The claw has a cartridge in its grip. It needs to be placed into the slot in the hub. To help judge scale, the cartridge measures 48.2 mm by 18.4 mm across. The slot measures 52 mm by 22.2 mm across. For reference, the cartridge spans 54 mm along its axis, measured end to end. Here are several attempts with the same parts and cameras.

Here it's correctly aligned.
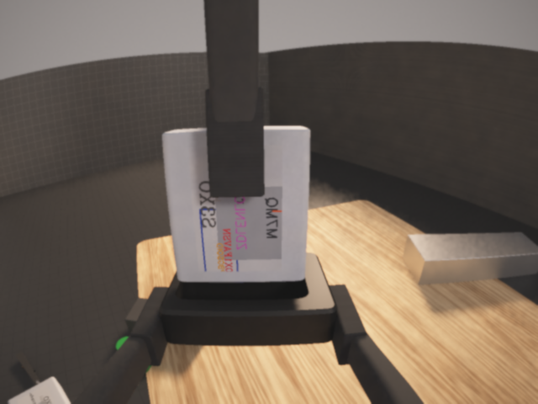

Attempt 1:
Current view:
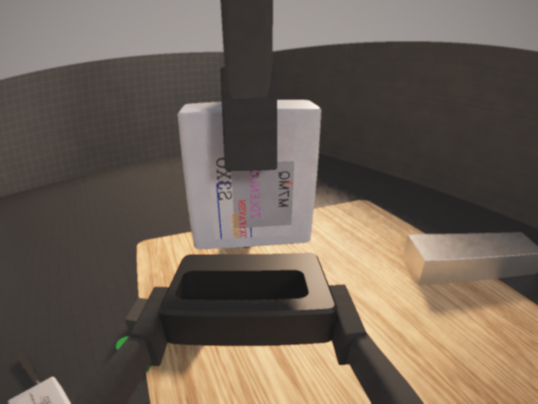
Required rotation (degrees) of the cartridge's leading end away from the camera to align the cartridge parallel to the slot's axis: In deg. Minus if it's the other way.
-11

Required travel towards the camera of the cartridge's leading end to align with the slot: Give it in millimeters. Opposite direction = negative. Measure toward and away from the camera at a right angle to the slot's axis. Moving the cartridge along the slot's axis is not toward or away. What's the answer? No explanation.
14.6
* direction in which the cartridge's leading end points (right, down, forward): [0.01, 0.87, 0.49]

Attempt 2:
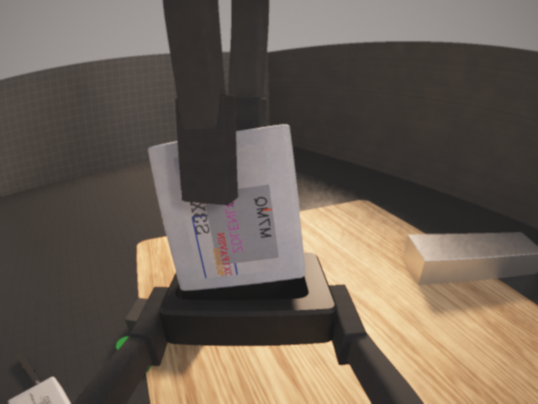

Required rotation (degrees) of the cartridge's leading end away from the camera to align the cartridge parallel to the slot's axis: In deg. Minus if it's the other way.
3

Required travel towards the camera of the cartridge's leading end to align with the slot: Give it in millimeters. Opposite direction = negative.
-0.4
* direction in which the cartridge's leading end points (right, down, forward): [0.14, 0.95, 0.27]

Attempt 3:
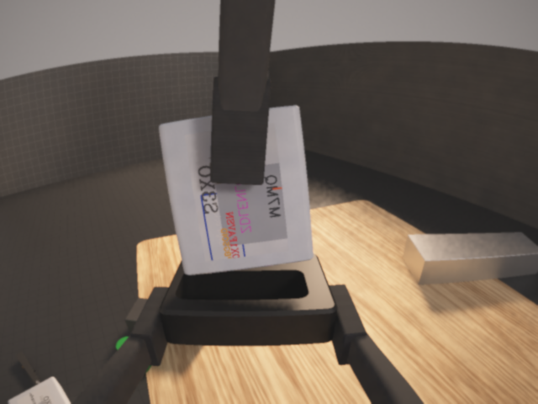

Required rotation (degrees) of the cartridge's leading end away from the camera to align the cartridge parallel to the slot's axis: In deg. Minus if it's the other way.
6

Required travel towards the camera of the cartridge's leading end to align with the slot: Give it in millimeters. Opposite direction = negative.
-0.3
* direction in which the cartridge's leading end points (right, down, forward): [0.12, 0.97, 0.21]

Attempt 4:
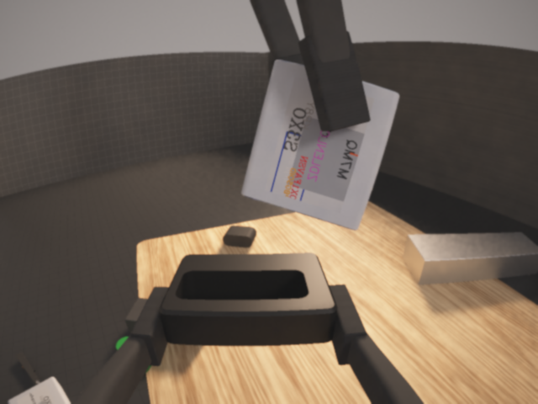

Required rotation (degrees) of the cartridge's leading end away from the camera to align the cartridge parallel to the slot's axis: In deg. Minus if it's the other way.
1

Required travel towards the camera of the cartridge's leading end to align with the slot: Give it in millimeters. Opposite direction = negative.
14.6
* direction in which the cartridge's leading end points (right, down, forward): [-0.24, 0.92, 0.29]

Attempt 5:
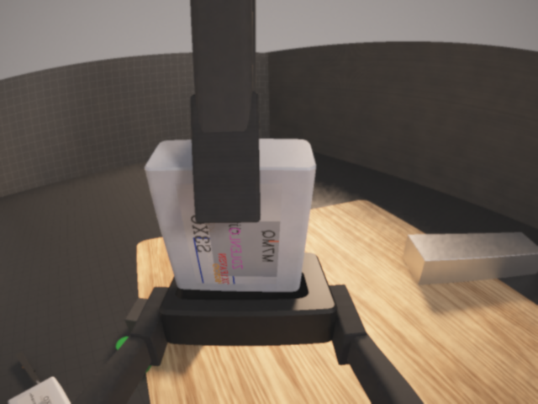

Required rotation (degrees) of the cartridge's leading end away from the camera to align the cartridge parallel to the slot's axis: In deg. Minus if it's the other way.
-20

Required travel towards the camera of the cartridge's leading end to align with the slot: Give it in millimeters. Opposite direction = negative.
2.2
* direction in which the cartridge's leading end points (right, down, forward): [0.00, 0.78, 0.62]

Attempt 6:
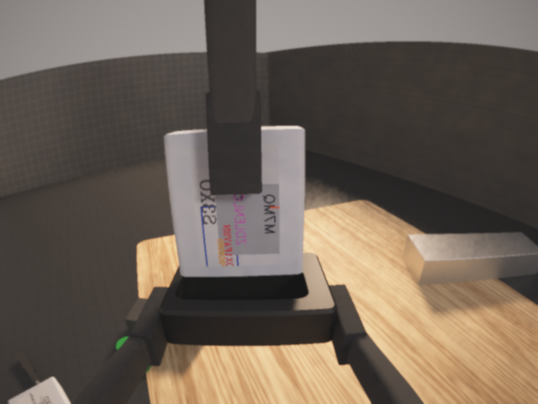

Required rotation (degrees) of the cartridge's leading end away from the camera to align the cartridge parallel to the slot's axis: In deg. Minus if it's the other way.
0

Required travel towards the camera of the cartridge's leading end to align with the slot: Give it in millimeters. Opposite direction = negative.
5.1
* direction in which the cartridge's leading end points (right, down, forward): [0.03, 0.95, 0.31]
